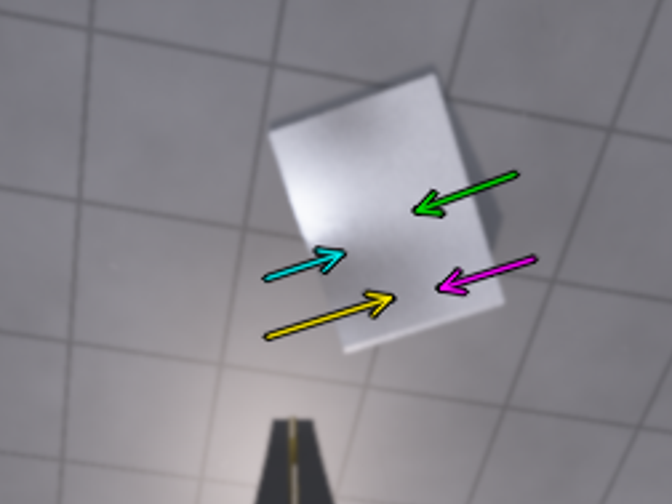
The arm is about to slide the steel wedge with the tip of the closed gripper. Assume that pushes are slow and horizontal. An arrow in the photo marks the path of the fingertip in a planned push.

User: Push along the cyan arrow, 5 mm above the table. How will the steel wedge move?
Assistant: It slides along with almost no turn.
